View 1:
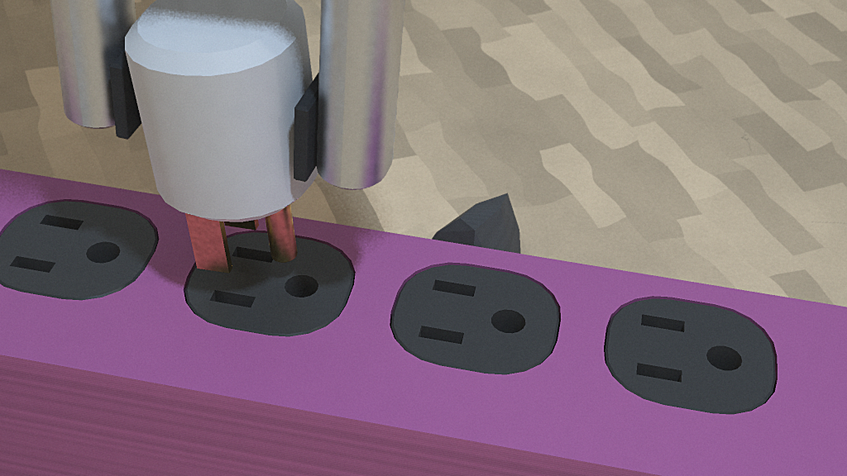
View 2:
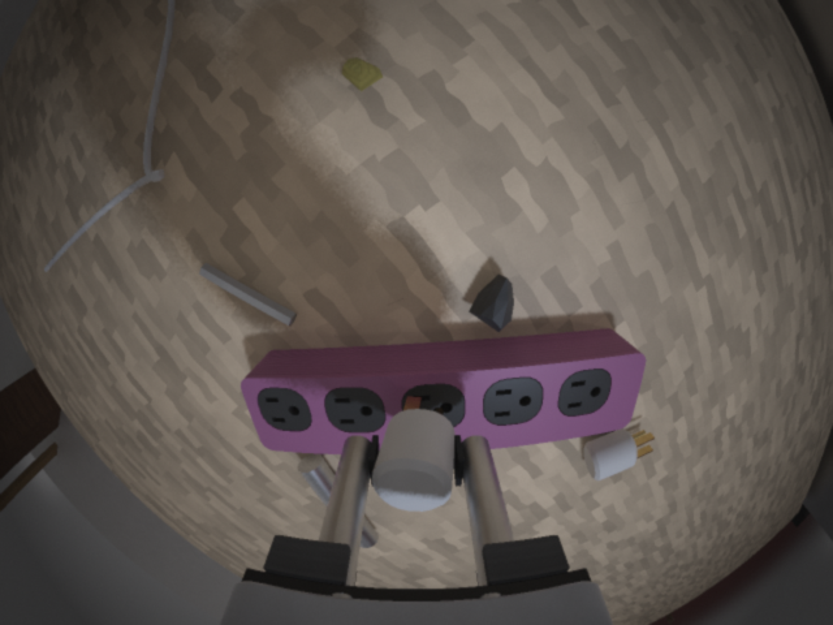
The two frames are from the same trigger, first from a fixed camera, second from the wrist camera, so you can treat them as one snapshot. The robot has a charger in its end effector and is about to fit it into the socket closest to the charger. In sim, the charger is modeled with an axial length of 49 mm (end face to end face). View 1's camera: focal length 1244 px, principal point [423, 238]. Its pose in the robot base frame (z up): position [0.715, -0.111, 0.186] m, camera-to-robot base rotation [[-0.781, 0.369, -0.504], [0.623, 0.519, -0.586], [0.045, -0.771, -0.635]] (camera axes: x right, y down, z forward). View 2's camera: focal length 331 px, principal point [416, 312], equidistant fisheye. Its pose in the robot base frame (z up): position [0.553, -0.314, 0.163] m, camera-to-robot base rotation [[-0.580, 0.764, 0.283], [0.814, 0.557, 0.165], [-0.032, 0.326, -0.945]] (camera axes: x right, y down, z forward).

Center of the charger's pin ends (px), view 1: [254, 251]
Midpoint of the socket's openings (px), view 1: [270, 280]
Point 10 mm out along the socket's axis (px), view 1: [268, 238]
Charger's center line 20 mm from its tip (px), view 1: [239, 162]
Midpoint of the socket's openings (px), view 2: [433, 408]
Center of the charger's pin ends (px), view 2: [425, 409]
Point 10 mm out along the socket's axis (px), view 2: [434, 421]
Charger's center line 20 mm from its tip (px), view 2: [420, 438]
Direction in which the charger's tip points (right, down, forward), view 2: [0.13, -0.34, 0.93]
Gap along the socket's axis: 4 mm
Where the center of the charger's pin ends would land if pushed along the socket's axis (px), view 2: [425, 404]
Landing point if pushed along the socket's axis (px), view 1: [255, 268]
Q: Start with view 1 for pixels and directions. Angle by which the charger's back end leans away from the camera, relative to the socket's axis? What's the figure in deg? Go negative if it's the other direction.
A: 1
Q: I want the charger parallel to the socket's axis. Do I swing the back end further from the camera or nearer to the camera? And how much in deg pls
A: 1° nearer
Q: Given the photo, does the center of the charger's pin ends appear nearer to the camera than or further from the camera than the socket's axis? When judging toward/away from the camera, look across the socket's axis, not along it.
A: Further
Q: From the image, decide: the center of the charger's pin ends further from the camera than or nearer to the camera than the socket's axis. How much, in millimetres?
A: 4 mm further
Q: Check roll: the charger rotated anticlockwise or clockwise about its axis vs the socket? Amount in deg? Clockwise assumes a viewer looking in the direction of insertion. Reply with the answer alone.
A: 5° clockwise
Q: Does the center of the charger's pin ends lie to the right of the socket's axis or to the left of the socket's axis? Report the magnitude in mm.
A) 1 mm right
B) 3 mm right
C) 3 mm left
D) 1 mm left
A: C
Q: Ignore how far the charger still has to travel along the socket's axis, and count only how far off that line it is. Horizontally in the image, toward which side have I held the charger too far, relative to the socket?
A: The left.
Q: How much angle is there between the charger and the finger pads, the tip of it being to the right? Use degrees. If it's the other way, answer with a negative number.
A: 7
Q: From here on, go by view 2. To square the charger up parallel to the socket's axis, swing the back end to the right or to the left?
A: Right
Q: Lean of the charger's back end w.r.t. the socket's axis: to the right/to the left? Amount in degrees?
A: 5° left
